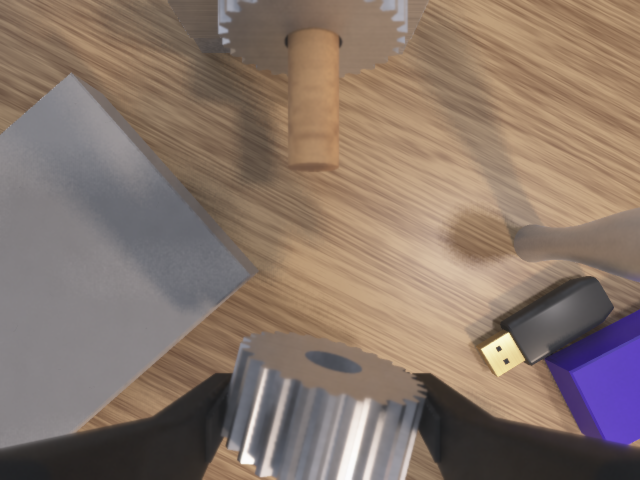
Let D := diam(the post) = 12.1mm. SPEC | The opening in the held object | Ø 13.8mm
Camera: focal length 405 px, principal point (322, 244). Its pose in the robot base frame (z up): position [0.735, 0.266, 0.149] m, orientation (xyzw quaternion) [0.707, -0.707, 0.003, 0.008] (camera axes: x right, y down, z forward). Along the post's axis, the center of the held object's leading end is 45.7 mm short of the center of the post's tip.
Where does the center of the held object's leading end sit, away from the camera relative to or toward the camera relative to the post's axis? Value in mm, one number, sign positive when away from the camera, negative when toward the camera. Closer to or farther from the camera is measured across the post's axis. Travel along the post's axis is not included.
-2
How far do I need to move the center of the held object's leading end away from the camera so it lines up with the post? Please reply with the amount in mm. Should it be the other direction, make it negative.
2
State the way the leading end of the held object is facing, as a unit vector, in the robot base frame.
[0.97, -0.25, -0.01]
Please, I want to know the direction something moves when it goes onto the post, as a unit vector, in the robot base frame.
[1.00, 0.00, 0.00]
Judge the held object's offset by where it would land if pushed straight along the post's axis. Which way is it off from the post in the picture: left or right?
Right
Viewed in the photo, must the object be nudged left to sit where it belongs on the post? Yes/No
Yes
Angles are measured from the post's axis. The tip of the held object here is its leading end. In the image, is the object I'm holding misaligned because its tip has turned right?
Yes
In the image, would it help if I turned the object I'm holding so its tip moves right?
No
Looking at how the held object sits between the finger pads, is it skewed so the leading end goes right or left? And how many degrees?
right, 14°
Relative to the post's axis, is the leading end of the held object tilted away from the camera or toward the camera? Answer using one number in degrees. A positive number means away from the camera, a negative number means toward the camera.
1
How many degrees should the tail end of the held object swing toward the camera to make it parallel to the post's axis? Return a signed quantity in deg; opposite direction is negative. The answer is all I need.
-1
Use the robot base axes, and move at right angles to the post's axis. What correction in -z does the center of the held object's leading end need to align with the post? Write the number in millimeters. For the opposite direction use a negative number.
2
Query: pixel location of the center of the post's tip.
(313, 167)
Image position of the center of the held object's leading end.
(333, 361)
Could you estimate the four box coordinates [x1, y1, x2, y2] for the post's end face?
[287, 162, 338, 171]
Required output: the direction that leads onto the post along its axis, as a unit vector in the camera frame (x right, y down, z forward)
[0.00, -1.00, -0.01]
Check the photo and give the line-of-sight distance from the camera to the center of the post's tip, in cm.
9.8 cm
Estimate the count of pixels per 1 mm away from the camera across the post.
0.8
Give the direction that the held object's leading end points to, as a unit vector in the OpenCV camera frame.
[0.25, -0.97, 0.00]
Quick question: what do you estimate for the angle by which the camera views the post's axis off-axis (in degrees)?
80°
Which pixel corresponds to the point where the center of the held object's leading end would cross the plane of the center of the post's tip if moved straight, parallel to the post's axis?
(333, 165)
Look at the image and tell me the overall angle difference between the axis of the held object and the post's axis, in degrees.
14°
